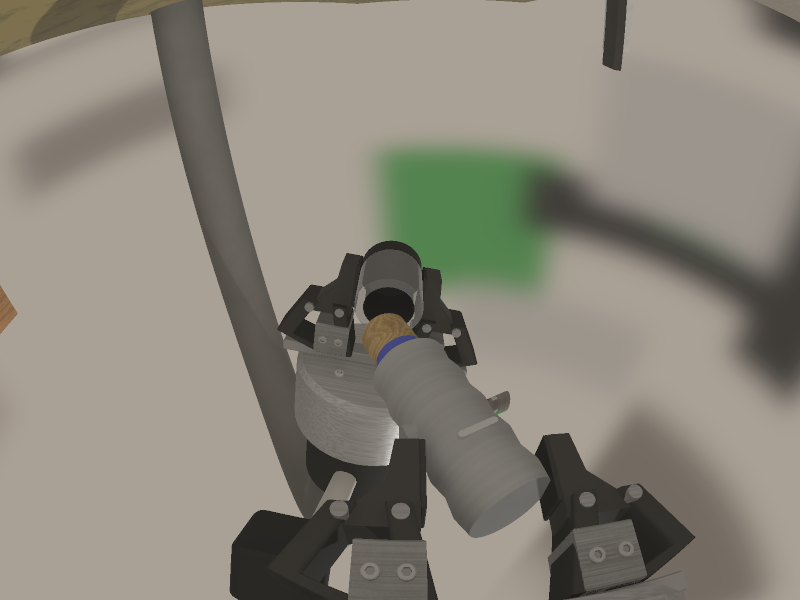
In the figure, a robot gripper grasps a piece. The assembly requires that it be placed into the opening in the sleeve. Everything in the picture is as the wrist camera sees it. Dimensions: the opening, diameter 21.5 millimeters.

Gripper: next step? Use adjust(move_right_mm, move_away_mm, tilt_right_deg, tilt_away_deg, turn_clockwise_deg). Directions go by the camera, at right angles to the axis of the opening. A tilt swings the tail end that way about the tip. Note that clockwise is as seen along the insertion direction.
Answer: adjust(1.5, -2.5, -26, 4, 0)
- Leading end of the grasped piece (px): [383, 332]
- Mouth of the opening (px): [388, 308]
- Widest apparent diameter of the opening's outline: 50 px
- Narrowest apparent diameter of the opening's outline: 40 px
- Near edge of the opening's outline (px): [390, 288]
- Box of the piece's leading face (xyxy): [362, 313, 403, 350]
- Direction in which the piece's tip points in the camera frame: [-0.43, -0.50, 0.75]
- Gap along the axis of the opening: 13.1 mm
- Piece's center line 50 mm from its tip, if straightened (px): [375, 432]
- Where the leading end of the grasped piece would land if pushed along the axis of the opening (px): [384, 313]
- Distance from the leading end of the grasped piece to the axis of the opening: 2.9 mm
